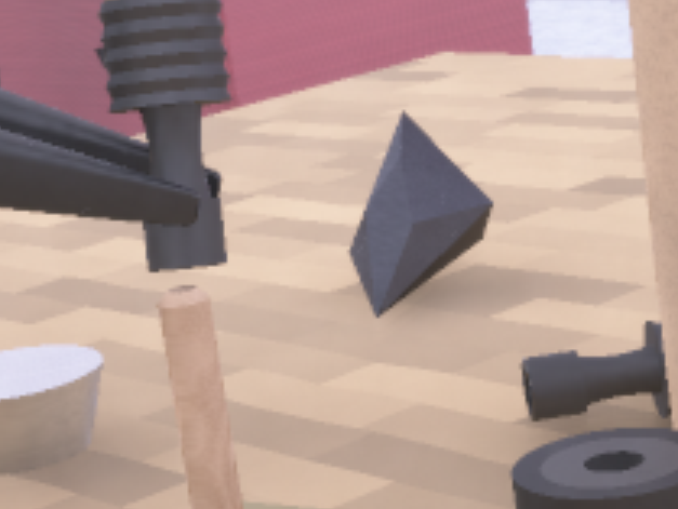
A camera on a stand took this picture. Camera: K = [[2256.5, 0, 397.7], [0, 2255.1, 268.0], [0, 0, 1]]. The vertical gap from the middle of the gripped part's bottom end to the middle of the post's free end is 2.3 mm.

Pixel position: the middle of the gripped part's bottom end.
x=187, y=267
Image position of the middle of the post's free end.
x=181, y=289
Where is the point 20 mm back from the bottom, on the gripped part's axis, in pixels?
x=176, y=156
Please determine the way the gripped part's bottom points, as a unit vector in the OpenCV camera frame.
[0.10, 0.99, 0.04]
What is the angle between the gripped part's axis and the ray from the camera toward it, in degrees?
89
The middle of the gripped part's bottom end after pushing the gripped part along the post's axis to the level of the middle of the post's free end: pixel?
x=189, y=280
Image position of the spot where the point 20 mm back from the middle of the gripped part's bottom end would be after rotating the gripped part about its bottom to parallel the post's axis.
x=170, y=158
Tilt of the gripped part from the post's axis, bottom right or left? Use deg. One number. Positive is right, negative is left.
-3
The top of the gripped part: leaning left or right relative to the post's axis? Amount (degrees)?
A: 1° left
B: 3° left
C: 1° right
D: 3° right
D
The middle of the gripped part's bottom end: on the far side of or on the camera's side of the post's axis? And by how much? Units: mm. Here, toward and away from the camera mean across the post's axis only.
Can't tell exactly from this view: somewhere between 1 mm to the far side and 12 mm to the far side. A closer look or another angle would help.
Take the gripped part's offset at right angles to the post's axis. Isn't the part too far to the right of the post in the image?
Yes
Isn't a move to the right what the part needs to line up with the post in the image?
No
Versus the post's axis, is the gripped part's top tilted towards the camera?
no
